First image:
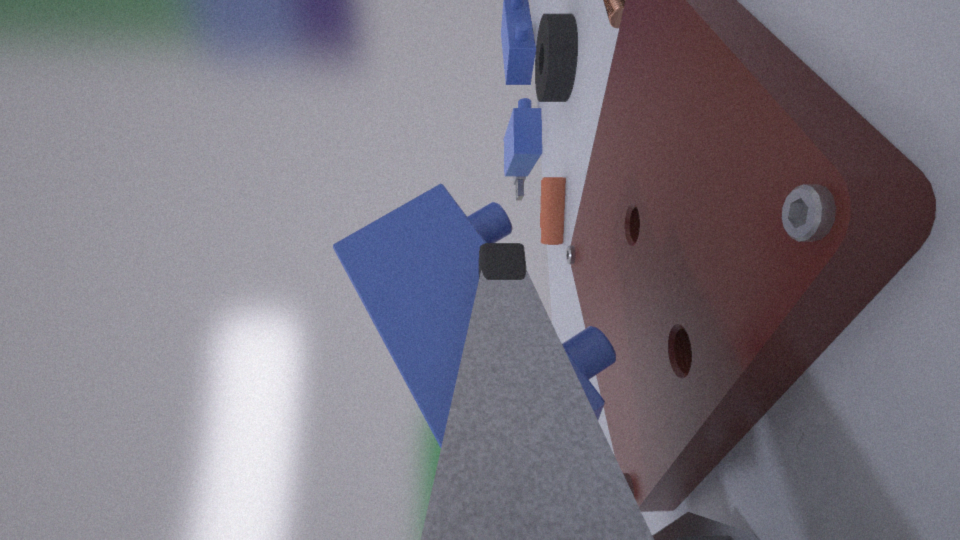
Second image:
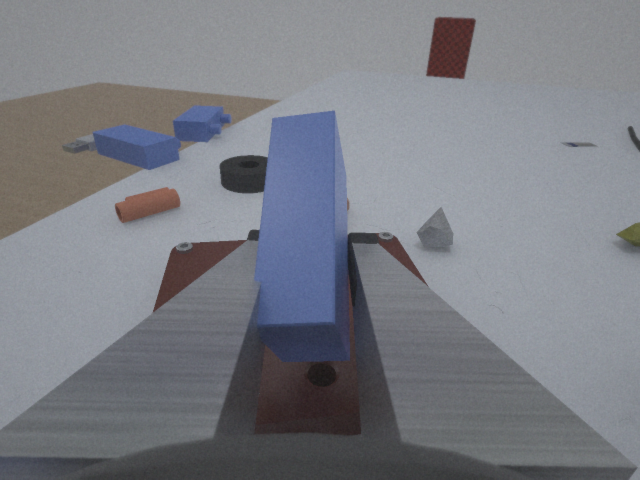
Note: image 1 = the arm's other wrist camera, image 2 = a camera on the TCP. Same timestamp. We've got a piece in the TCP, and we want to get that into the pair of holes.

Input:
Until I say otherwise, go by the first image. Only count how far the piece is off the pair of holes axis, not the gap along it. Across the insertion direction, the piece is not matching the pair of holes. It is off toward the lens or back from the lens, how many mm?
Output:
Toward the lens, 2.1 mm.
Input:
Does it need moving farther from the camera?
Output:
Yes.
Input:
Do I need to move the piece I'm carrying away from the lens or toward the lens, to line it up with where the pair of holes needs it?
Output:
I need to move it away from the lens.
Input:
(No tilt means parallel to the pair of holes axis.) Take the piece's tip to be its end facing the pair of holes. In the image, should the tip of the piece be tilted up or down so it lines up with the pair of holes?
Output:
down
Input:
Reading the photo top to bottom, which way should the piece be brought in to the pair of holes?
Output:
Toward the bottom
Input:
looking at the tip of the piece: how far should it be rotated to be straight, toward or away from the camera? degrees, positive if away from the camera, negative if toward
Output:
-6°
